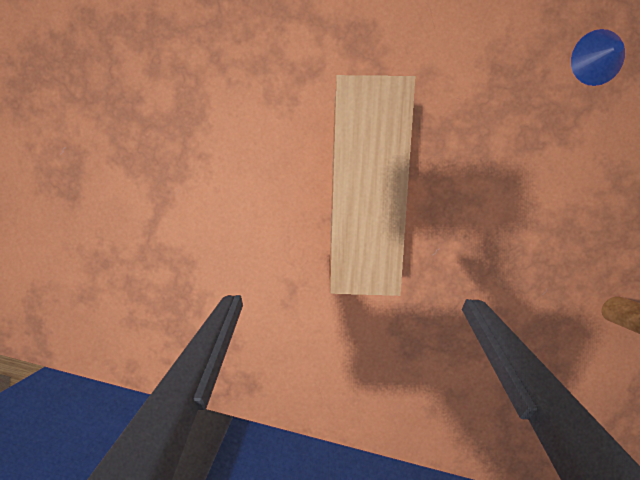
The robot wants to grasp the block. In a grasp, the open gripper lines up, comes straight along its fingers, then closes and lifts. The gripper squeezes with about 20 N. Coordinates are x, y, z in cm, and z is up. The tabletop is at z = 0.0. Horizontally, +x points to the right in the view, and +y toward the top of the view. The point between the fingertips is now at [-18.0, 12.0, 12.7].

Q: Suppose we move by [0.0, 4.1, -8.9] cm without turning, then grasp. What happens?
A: It's held firmly, and lifts cleanly.

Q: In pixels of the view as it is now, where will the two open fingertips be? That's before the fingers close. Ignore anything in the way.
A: [279, 199] and [404, 200]

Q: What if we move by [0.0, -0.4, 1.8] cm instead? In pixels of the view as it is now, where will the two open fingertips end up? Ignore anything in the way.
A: [226, 331] and [489, 337]

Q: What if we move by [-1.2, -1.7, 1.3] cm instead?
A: [201, 357] and [445, 363]

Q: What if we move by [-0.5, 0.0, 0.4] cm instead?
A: [226, 303] and [455, 308]

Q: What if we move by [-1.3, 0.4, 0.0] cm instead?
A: [210, 289] and [430, 293]
